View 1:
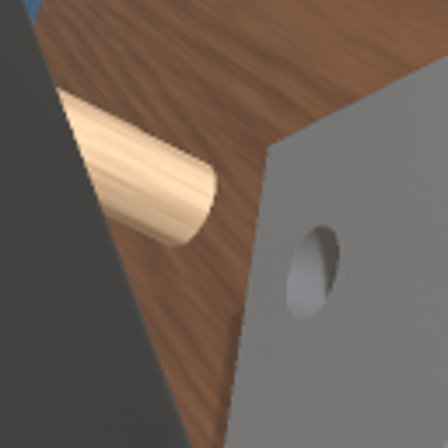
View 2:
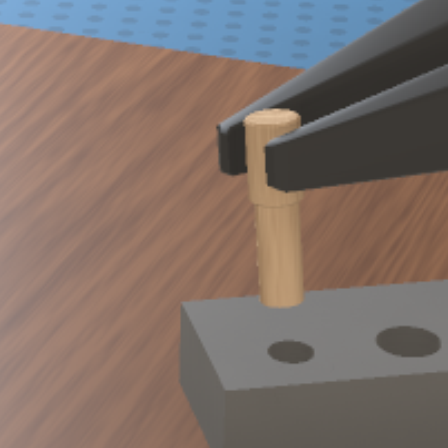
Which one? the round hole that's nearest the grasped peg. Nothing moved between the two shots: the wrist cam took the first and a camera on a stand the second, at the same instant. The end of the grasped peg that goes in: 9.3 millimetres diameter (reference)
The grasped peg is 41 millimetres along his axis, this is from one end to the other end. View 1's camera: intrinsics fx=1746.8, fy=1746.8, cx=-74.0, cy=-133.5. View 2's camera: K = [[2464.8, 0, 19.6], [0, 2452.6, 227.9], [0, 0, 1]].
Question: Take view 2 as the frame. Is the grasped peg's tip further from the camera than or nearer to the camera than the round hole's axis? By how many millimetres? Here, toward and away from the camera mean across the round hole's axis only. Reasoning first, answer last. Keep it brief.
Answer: View 2: tip at [282, 299], round hole at [291, 351]
View 1: tip at [187, 204], round hole at [312, 272]
Let g be the gap along the axis, d the offset away from view 2's camera, and s the offset to the right in view 2
s ≈ -2.5 mm
In view 2 it looks 11.0 mm out along the axis: 0.88 g + 0.48 d = 11.0
In view 1 it looks 13.8 mm out along the axis: 0.89 g - 0.45 d - 0.03 s = 13.8
Solving: g = 14.0 mm, d = -2.8 mm
=> Nearer, 2.8 mm

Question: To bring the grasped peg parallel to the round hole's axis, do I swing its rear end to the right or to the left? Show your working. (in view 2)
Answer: Tip at [282, 299]
30 mm back along its center line: [274, 165]
If it were straight, that would be at [288, 170]
The difference has a component of 14.1 px to the left
At about 4.88 px/mm, that's 14.1 / 4.88 = 2.9 mm
Its rear end leans asin(2.9 / 30) = 6° that way, so its tip points to the right
=> Right

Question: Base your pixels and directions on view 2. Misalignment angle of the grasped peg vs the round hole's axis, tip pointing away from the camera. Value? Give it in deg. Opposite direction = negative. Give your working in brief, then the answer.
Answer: If it were straight, the grasped peg would be seen about 62° from end-on
It's seen about 68° from end-on
Its rear end leans 68 - 62 = 6° further from the camera, so its tip points nearer to the camera
=> -6

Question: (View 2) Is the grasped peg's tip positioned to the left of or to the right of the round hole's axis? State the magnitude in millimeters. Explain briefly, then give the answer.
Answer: Tip at [282, 299], round hole at [291, 351]
Gap along the axis ≈ 14.0 mm
Pushed straight in, it lands at [279, 357]
Its miss has a component of 11.6 px to the left
Scale that way ≈ 4.71 px/mm
Offset = 11.6 / 4.71 = 2.5 mm
=> Left, 2.5 mm
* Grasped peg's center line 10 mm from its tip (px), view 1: [108, 165]
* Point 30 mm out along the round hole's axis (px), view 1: [49, 179]
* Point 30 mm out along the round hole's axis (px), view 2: [297, 226]
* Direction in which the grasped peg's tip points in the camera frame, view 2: [0.09, 0.94, 0.33]
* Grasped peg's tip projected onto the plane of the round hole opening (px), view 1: [306, 247]

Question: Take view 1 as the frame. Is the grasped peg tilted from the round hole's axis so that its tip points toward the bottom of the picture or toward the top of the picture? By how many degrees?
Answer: Down, 6°

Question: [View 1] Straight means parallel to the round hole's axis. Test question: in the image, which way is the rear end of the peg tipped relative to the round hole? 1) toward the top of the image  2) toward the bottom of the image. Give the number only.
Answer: 1
